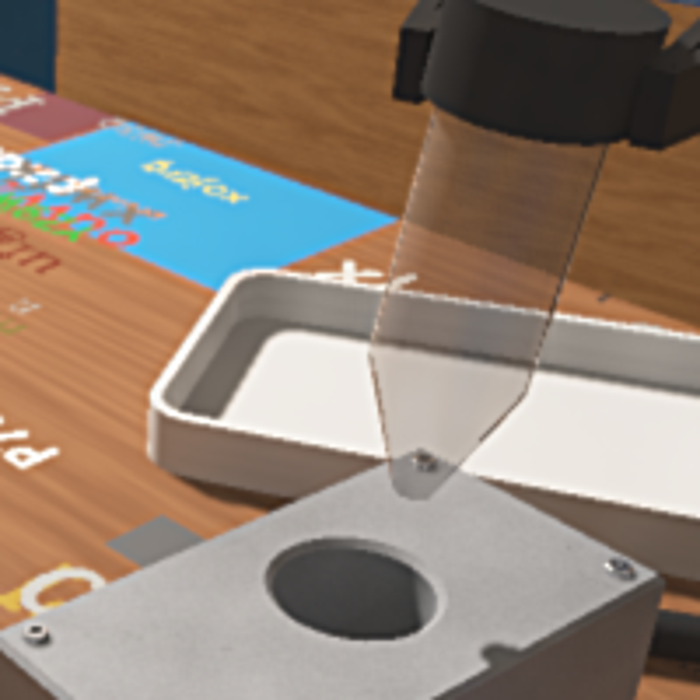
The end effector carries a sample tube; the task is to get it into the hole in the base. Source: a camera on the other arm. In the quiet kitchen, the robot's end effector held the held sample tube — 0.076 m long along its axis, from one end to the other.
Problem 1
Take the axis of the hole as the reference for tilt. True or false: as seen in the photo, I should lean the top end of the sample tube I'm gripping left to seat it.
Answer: True

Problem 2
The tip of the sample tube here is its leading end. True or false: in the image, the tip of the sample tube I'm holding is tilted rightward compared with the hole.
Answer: False

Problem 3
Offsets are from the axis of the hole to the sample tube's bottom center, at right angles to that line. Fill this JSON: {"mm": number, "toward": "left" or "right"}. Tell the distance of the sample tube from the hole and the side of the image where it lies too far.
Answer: {"mm": 6.5, "toward": "right"}

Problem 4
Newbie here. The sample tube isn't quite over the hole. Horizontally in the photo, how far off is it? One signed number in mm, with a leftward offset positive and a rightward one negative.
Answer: -6.5 mm

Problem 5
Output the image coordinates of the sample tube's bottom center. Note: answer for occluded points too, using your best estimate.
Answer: (411, 490)

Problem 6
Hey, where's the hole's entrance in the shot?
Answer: (355, 586)

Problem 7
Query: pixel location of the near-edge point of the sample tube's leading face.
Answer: (410, 500)

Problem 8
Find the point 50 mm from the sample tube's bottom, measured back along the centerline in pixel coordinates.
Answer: (501, 188)

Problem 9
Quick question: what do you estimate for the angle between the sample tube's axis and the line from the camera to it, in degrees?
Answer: 61 degrees

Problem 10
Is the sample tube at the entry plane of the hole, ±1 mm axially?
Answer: No

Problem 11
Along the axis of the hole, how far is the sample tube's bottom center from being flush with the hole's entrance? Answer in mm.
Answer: 19.0 mm

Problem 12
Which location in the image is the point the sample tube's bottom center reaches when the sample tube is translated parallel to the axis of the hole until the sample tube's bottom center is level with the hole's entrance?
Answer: (396, 590)

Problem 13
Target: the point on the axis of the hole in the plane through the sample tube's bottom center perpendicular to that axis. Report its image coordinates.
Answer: (368, 487)

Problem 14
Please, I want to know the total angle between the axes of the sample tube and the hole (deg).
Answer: 7 degrees
